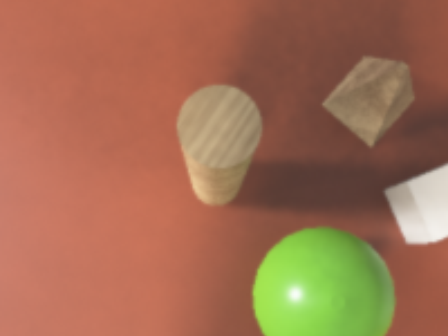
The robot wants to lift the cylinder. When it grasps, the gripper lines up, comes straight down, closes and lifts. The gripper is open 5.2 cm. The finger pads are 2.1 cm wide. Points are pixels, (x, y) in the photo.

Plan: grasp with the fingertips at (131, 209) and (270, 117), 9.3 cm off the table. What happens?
It's held firmly, and lifts cleanly.
